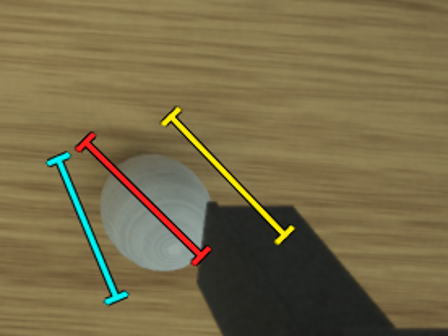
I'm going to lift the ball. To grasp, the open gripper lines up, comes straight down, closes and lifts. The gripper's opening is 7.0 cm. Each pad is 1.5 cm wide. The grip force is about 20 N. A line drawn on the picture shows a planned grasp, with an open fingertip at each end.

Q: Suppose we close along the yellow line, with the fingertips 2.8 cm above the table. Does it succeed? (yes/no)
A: no
